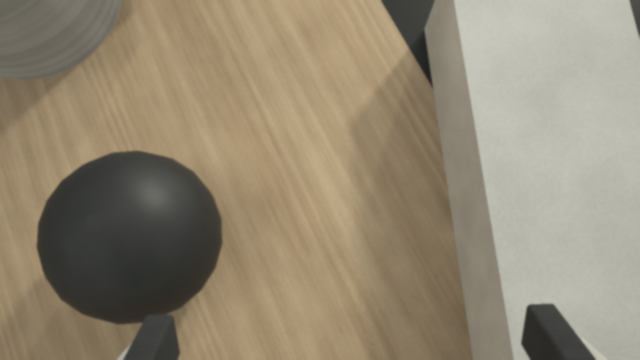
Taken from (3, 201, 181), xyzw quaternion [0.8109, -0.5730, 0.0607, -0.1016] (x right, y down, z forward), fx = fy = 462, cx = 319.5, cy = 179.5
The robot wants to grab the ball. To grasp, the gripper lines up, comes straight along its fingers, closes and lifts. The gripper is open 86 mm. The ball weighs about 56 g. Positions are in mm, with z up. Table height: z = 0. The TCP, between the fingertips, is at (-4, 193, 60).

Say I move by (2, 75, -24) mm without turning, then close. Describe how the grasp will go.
It's held firmly, and lifts cleanly.
